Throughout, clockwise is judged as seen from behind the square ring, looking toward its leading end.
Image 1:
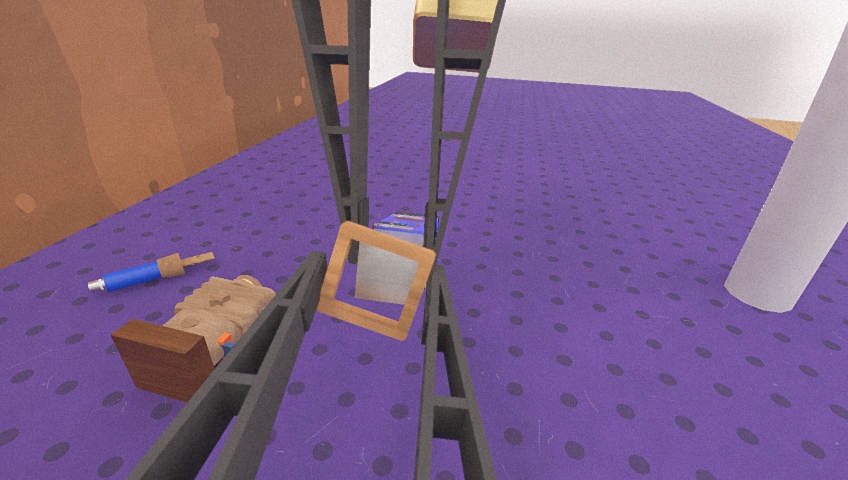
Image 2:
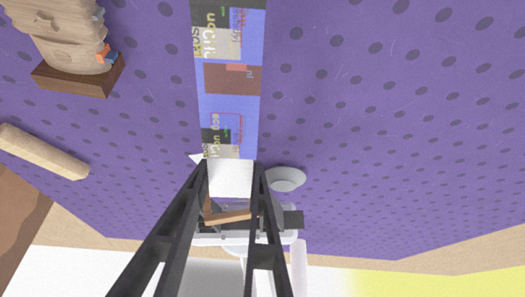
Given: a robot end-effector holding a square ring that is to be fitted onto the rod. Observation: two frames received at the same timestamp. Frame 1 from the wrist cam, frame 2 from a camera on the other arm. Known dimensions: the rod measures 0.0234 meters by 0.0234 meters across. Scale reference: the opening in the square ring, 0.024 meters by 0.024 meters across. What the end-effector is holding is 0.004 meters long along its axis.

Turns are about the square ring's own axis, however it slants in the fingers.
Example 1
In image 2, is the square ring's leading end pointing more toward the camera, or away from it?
toward
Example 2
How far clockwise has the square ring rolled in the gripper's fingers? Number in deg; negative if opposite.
12.7
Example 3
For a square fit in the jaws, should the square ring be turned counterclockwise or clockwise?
counterclockwise
